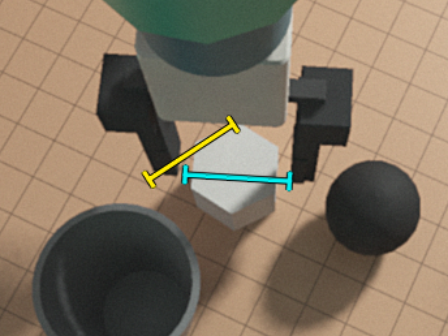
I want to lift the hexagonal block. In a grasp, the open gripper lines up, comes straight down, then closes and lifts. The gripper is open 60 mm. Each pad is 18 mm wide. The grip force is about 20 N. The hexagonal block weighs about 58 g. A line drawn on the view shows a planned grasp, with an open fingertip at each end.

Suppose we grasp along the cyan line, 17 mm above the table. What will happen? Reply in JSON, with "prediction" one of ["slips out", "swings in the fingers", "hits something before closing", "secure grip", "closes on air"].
{"prediction": "secure grip"}
